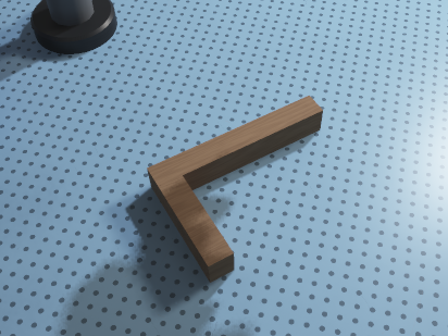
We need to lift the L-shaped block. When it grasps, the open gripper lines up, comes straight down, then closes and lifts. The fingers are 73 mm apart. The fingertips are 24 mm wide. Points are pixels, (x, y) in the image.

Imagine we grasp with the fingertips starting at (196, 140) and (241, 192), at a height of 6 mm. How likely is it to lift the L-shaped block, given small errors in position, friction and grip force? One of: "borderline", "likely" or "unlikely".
likely
